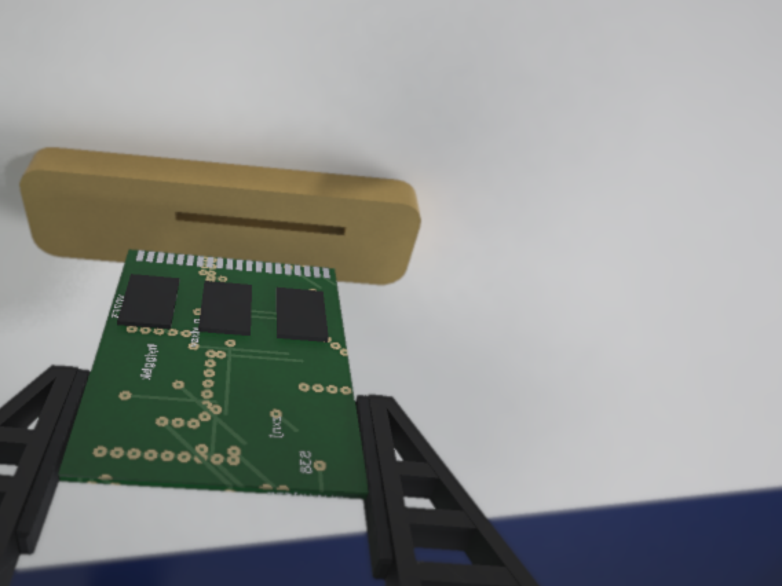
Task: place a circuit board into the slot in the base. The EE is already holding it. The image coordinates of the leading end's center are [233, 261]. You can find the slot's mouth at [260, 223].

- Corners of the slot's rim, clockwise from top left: [175, 211], [346, 227], [344, 235], [175, 220]
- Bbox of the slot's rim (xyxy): [175, 211, 346, 235]
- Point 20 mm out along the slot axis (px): [256, 277]
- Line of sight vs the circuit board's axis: 34°
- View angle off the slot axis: 39°
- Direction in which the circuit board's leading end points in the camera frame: [-0.02, -0.61, 0.79]
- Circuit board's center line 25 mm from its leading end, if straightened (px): [221, 354]
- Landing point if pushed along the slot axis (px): [244, 177]
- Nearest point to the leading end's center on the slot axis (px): [253, 308]

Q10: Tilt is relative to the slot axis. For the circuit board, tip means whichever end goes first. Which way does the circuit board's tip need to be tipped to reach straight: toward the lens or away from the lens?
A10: Toward the lens, by 8°.

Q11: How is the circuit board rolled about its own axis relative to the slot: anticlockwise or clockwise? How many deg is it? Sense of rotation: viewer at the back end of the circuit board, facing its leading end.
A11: Clockwise, 2°

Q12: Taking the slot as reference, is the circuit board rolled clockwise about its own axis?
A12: Yes

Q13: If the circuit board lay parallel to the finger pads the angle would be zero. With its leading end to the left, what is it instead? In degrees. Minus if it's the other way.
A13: 1

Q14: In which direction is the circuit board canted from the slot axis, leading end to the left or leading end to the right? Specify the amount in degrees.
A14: Left, 2°

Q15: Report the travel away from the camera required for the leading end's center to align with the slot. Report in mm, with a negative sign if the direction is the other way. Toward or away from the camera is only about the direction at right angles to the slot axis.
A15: 13.6

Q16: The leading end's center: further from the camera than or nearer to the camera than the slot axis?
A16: Nearer
